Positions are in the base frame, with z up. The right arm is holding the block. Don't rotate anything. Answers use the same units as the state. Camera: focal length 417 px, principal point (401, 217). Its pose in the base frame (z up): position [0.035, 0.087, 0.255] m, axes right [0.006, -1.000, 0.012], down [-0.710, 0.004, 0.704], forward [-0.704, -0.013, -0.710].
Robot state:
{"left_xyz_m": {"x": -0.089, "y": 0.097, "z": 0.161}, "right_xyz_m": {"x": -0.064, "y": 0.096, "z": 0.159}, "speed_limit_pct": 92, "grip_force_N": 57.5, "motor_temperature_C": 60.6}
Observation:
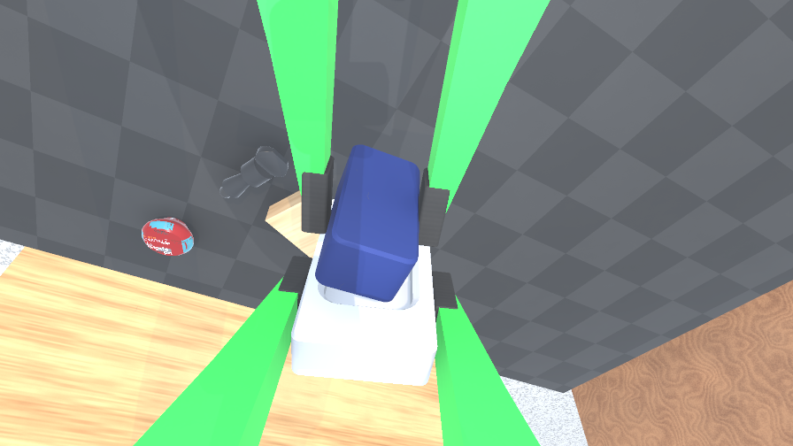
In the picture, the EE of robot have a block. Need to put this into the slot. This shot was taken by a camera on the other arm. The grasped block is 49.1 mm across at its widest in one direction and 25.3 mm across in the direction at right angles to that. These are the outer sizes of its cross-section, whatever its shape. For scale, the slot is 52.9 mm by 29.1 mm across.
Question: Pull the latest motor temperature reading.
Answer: 60.6 C

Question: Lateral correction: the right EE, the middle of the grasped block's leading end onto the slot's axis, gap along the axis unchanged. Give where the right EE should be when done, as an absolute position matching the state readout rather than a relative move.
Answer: {"x": -0.066, "y": 0.092, "z": 0.154}
